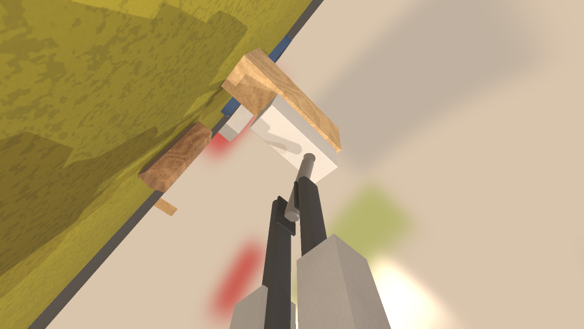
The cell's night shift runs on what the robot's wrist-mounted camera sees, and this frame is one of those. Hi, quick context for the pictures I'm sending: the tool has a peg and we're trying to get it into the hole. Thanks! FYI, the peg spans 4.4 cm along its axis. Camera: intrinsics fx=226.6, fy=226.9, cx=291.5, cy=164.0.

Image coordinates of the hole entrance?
(309, 158)

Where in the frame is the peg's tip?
(307, 162)

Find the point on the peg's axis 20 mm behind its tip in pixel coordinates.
(301, 184)

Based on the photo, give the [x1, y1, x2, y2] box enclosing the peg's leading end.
[302, 158, 313, 166]

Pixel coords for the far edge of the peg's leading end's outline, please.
(307, 166)

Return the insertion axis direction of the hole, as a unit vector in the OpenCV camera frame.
[0.12, -0.54, 0.83]

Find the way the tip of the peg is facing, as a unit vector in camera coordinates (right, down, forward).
[0.24, -0.62, 0.74]

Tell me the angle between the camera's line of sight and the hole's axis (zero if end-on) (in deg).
32

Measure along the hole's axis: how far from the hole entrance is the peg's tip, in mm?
8.8 mm

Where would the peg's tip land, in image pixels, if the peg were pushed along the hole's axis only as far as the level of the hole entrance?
(308, 155)

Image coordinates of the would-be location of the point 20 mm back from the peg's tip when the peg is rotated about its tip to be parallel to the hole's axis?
(305, 181)

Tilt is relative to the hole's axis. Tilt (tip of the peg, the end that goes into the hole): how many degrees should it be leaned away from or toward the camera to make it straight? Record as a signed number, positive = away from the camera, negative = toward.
7°

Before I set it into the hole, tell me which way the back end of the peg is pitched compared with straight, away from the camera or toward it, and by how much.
Away from the camera by 7°

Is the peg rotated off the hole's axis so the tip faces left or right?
Right

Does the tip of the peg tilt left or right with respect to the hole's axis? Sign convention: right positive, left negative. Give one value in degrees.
7

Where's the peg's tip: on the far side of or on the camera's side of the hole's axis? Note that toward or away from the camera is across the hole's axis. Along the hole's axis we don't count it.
Camera's side
